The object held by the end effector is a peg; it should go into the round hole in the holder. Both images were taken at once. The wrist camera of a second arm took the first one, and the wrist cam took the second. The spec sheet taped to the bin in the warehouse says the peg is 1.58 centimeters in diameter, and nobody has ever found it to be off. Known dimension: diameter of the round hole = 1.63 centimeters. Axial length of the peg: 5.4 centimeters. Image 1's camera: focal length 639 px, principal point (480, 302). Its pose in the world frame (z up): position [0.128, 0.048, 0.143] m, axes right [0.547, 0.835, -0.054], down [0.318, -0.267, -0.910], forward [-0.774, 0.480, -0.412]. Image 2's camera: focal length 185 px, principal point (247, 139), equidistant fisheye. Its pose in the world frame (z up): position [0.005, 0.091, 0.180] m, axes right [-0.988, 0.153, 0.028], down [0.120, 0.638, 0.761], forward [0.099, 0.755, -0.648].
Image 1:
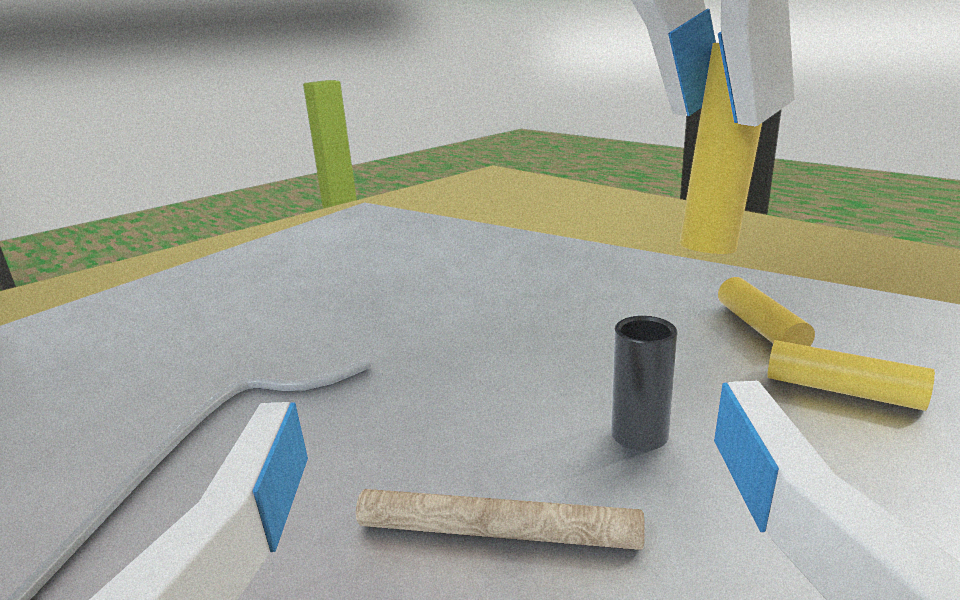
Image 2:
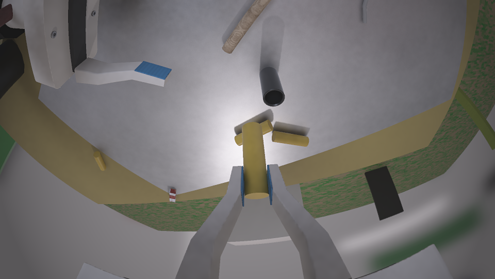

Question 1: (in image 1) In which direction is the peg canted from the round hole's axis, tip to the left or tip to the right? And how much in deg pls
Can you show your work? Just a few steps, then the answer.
Tip at (707, 246)
30 mm back along its center line: (727, 140)
If it were straight, that would be at (717, 141)
The difference has a component of 9.8 px to the right
At about 3.92 px/mm, that's 9.8 / 3.92 = 2.5 mm
Its rear end leans asin(2.5 / 30) = 5° that way, so its tip points to the left
So: Left, 5°

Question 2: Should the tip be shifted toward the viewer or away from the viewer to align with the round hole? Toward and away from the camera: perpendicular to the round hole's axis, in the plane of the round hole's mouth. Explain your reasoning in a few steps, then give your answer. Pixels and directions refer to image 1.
Image 1: tip at (707, 246), round hole at (645, 328)
Image 2: tip at (251, 128), round hole at (274, 98)
Let g be the gap along the axis, d the offset away from image 1's camera, and s the offset to the right in image 1
s ≈ 16.5 mm
In image 1 it looks 24.8 mm out along the axis: 0.89 g + 0.45 d - 0.02 s = 24.8
In image 2 it looks -22.0 mm across the axis (right is positive): 0.55 d - 0.84 s = -22.0
Solving: g = 35.7 mm, d = -14.8 mm
So: Away

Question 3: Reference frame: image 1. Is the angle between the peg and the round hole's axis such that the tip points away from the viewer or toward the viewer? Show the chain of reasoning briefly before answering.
If it were straight, the peg would be seen about 71° from end-on
It's seen about 77° from end-on
Its rear end leans 77 - 71 = 6° away from the viewer, so its tip points toward the viewer
So: Toward

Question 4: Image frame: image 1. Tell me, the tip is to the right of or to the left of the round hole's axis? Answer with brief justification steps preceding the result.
Tip at (707, 246), round hole at (645, 328)
Gap along the axis ≈ 35.5 mm
Pushed straight in, it lands at (697, 353)
Its miss has a component of 53.0 px to the right
Scale that way ≈ 3.2 px/mm
Offset = 53.0 / 3.2 = 16.6 mm
So: Right
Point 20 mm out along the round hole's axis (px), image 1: (648, 273)
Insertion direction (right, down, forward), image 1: [0.05, 0.91, 0.41]
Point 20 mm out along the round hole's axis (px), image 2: (277, 112)
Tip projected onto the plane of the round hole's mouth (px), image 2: (250, 100)

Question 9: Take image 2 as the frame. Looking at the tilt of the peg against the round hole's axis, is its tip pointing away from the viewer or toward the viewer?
Toward
